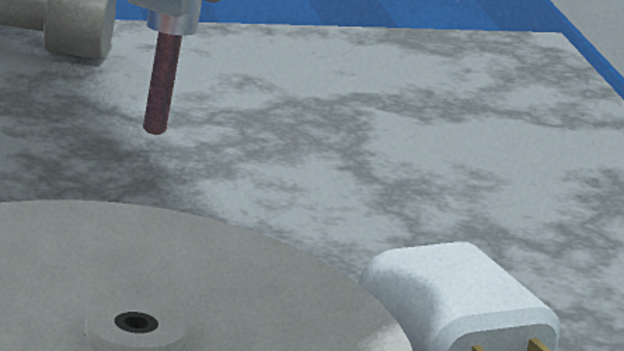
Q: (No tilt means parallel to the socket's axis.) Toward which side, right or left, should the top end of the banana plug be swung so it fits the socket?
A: left
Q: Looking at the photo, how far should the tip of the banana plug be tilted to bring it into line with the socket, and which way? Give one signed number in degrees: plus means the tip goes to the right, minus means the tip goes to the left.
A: 4°
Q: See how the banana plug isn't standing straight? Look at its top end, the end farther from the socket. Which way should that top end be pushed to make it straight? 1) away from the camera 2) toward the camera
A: 2
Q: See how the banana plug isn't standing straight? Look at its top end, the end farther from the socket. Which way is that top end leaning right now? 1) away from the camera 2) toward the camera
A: 1
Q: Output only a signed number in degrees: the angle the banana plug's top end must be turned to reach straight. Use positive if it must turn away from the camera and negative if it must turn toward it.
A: -6
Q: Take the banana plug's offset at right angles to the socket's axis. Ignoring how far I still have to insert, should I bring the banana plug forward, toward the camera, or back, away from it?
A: I should bring it back.
